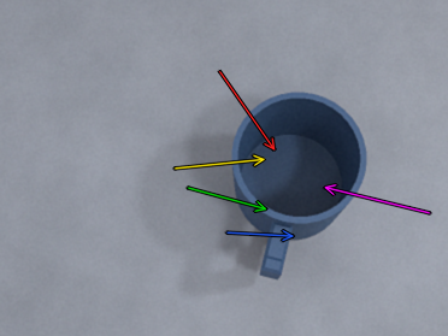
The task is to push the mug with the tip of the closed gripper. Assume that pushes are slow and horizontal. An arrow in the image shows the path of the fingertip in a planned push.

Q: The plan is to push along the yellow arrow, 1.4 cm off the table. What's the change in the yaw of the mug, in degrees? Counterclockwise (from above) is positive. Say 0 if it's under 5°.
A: -20
